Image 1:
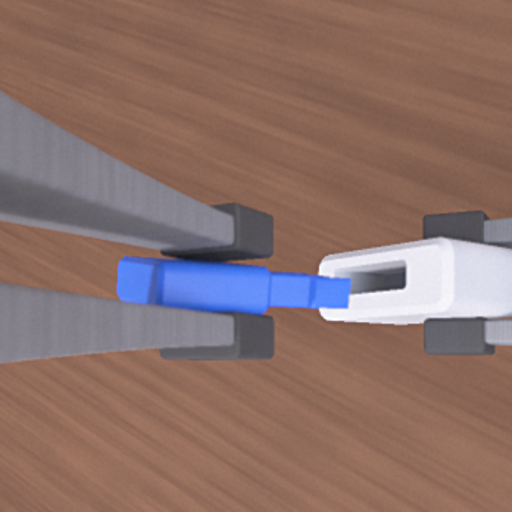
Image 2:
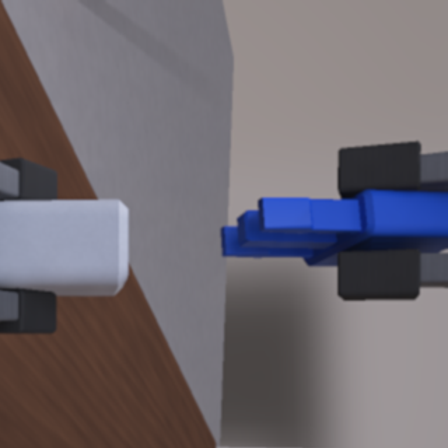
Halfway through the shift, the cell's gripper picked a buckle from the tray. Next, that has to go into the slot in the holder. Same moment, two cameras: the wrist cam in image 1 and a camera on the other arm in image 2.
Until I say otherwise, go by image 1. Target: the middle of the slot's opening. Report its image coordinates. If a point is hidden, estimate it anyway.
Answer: [368, 278]
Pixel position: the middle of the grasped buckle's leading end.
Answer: [324, 290]
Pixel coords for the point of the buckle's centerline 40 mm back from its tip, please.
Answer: [150, 282]
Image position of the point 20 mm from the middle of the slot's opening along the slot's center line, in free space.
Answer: [309, 272]
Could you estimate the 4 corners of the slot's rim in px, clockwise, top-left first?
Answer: [333, 269], [406, 258], [406, 289], [333, 296]
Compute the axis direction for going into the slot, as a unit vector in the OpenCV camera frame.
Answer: [0.78, 0.02, 0.62]
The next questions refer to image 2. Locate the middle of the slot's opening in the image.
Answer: [123, 257]
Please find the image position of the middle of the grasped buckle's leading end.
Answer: [241, 228]
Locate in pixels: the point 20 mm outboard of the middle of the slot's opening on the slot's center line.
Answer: [219, 257]
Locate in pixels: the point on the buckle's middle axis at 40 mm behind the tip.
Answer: [423, 232]
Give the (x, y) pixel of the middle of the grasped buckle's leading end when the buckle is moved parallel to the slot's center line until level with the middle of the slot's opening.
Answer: [125, 229]
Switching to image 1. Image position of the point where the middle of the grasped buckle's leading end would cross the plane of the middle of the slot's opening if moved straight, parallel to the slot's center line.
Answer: [394, 296]
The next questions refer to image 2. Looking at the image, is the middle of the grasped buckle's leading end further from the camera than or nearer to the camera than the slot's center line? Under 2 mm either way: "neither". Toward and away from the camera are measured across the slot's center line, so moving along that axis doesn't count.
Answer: nearer
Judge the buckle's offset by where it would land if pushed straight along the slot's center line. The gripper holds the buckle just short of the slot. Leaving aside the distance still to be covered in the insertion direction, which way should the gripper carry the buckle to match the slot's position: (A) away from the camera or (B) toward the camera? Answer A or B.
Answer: A
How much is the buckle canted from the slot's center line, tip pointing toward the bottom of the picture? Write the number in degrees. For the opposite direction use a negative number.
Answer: -1
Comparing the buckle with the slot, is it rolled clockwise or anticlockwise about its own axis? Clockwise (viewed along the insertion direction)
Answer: clockwise
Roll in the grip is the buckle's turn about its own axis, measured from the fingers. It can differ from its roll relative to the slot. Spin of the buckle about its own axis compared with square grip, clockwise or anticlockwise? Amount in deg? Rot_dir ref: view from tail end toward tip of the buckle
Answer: clockwise, 10°
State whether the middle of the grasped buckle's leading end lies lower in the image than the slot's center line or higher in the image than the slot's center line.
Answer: higher
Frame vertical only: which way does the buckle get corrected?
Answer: Toward the bottom
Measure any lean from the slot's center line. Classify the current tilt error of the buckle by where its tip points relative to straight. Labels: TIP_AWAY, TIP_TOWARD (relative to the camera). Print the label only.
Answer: TIP_TOWARD
